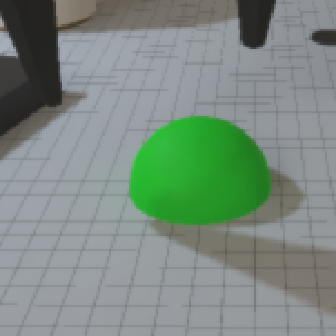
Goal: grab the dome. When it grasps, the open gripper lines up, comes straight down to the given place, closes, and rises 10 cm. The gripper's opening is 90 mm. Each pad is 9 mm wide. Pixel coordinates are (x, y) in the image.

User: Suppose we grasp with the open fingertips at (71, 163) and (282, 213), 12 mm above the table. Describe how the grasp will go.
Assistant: It slips out as the fingers close.
